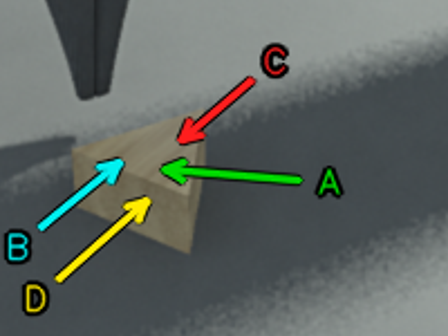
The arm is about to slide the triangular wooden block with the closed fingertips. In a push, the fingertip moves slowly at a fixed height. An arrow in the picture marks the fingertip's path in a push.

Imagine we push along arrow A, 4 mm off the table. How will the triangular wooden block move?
It slides, and turns counterclockwise by about 45° (seen from above).

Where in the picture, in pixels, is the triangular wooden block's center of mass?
[156, 178]

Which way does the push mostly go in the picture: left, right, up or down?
left

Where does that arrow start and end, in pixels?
From [298, 180] to [165, 169]
